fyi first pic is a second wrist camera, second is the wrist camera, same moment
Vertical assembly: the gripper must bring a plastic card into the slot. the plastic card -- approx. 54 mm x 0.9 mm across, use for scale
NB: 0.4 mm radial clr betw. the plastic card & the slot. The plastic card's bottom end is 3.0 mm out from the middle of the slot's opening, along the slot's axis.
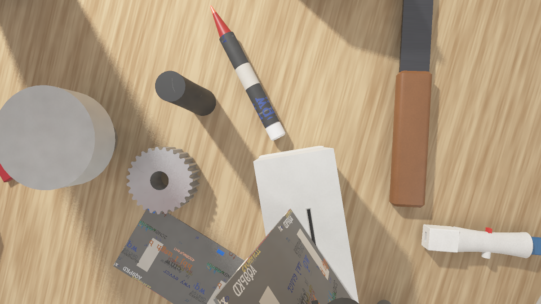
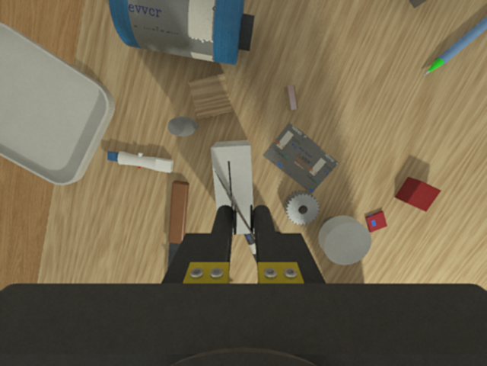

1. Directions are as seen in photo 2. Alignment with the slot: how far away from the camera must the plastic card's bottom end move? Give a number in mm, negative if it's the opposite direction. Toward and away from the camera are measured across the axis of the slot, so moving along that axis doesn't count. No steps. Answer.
-5
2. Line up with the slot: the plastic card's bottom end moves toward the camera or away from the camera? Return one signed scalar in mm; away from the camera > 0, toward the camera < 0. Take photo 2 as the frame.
-5
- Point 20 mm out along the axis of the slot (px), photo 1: (322,282)
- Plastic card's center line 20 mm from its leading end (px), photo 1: (317,274)
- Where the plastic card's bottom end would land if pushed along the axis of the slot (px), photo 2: (228,191)
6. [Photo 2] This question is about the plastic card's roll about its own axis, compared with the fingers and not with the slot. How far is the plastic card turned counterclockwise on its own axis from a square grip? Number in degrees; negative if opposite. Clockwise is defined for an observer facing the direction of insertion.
29
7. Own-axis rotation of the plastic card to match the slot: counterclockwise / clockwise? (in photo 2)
Clockwise
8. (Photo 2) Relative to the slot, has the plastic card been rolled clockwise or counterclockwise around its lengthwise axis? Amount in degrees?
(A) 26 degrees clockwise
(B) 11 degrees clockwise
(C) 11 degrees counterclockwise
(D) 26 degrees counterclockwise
D
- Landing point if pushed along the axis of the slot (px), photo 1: (321,253)
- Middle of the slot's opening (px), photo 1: (317,264)
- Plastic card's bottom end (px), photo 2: (228,192)
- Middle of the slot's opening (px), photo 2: (230,186)
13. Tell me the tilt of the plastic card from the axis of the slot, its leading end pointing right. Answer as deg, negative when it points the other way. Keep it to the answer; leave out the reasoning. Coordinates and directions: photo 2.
-12
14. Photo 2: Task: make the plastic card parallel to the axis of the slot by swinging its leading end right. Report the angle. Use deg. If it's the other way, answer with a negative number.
12
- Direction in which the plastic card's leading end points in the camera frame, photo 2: [-0.24, -0.26, 0.94]
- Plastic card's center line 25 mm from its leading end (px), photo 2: (232,200)
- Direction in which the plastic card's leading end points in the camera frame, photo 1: [0.25, -0.05, 0.97]
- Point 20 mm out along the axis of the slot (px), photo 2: (229,192)
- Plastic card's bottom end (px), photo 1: (321,256)
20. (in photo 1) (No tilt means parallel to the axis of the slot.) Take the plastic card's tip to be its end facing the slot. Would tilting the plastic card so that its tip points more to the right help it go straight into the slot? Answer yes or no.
no
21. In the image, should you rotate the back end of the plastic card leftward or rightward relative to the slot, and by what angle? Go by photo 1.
Rightward, 12°
